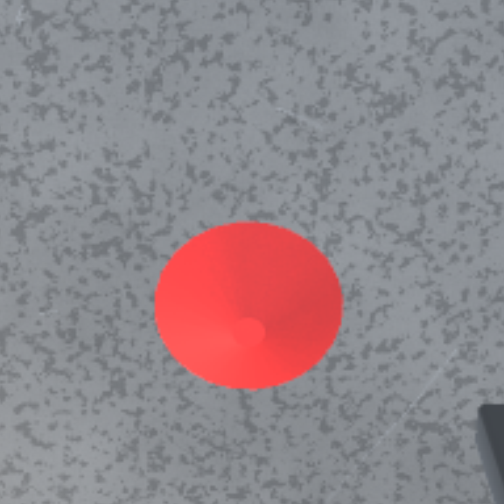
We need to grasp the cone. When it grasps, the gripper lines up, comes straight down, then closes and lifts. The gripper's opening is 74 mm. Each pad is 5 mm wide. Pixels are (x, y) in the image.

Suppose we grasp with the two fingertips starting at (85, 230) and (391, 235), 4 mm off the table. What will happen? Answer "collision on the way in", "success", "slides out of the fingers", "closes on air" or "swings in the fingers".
closes on air
